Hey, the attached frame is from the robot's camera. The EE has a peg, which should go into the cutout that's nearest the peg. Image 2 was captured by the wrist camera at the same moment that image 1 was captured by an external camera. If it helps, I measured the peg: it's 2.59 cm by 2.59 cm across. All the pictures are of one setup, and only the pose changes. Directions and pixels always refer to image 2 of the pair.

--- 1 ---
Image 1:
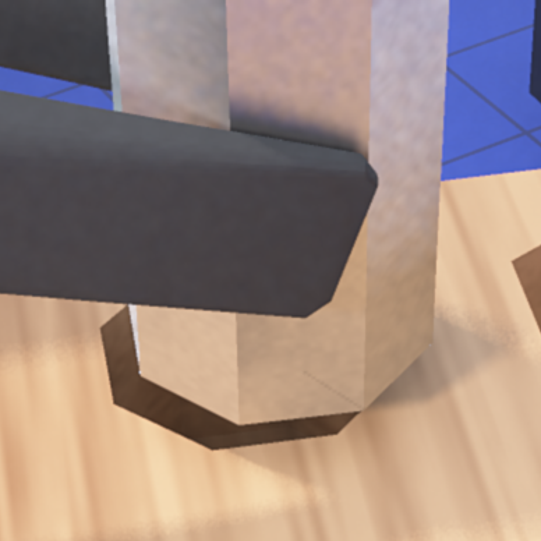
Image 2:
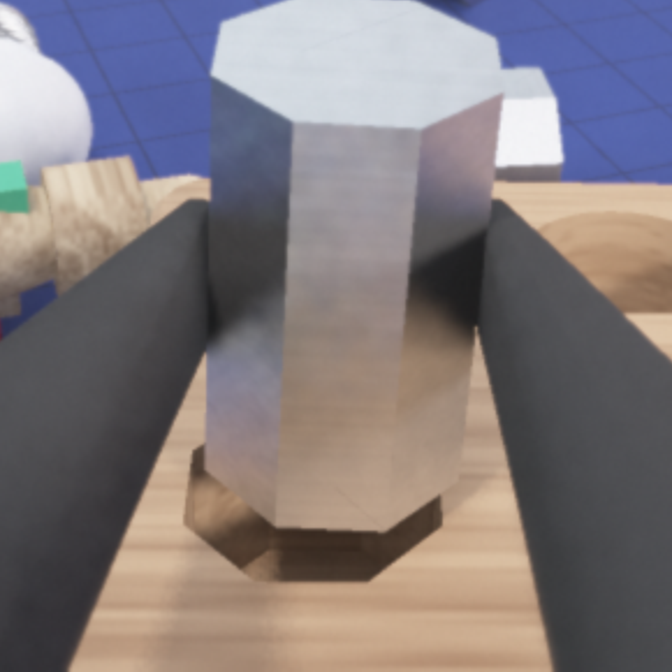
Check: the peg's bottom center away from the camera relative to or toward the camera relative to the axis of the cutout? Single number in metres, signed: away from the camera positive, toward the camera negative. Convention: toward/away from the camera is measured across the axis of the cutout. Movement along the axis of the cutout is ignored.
0.002
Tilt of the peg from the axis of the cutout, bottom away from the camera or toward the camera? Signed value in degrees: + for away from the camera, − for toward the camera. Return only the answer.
0
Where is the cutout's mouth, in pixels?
[314, 487]
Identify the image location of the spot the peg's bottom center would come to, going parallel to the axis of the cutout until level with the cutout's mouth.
[332, 472]
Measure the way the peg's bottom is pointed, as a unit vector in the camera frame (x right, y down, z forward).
[-0.07, 0.88, 0.46]
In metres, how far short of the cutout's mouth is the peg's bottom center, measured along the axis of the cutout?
0.004 m

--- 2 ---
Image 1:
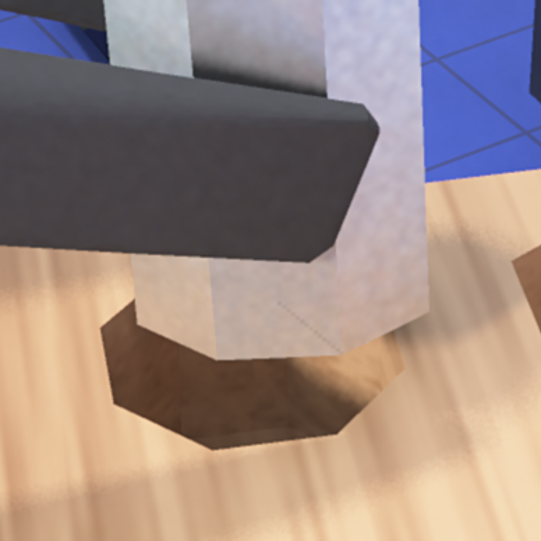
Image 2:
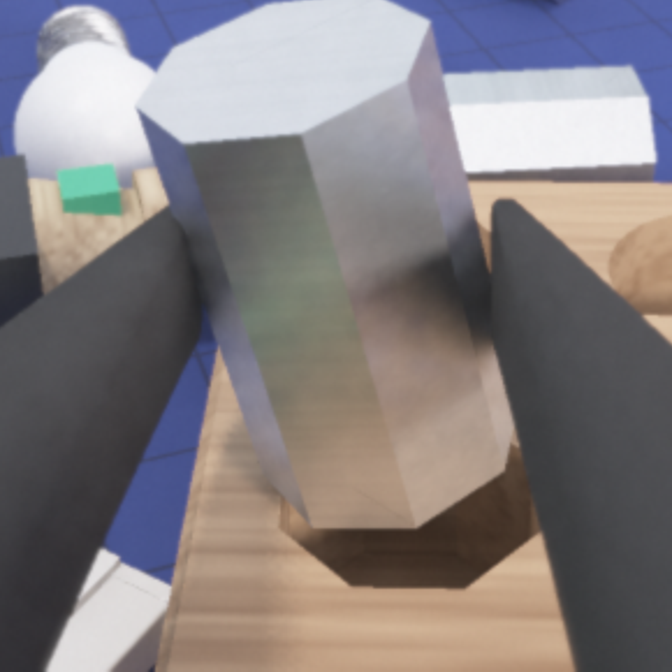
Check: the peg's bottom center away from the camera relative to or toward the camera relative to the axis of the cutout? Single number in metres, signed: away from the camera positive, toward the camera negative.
0.004
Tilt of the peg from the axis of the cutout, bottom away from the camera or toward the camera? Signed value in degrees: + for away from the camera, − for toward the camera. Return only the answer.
0
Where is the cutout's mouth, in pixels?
[409, 491]
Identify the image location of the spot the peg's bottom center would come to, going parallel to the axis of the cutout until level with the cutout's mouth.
[391, 468]
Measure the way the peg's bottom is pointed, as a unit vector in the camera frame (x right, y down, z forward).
[0.22, 0.86, 0.46]
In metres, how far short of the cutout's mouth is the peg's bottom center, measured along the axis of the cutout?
0.004 m
